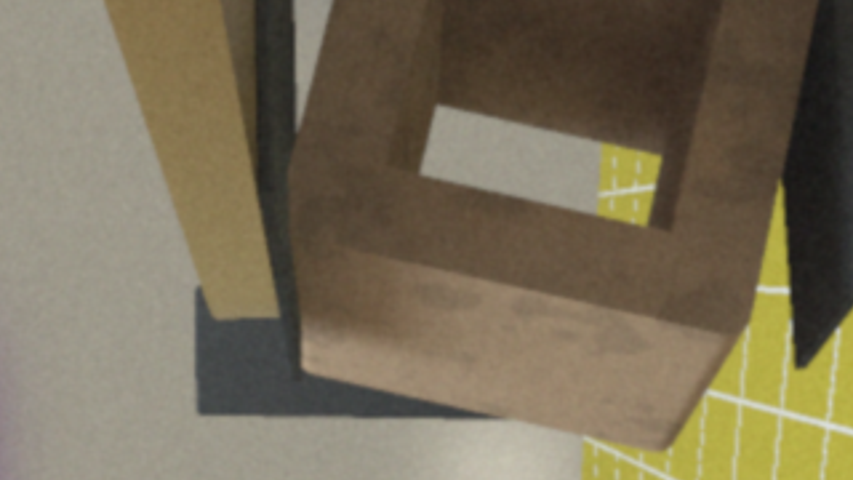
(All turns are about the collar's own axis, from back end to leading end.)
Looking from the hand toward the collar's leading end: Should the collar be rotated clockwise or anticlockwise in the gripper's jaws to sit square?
Anticlockwise
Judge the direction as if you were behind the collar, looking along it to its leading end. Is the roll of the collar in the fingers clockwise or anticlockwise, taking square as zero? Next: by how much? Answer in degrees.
Clockwise, 15°
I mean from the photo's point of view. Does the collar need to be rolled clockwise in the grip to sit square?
No
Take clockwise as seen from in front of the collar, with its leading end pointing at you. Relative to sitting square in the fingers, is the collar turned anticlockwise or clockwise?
Anticlockwise
